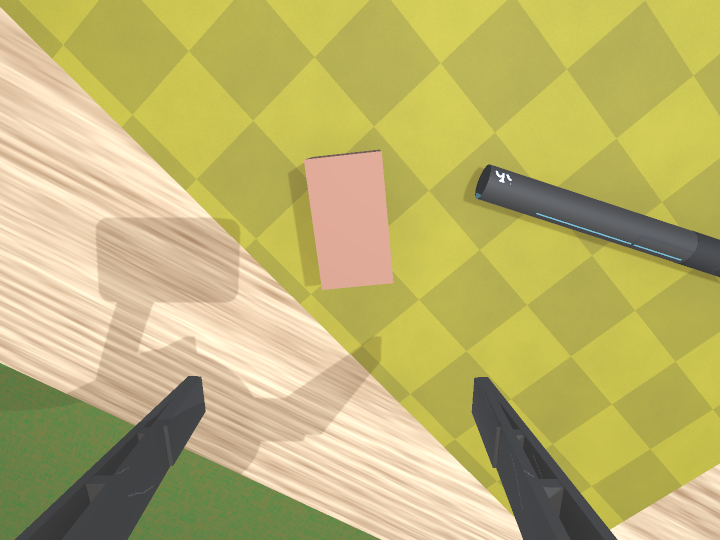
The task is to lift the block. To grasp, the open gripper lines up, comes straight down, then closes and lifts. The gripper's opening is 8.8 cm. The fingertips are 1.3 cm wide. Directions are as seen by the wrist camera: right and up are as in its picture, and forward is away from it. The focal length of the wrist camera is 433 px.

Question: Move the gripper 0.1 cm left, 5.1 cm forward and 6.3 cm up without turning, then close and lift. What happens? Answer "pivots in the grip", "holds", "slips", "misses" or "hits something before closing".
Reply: holds
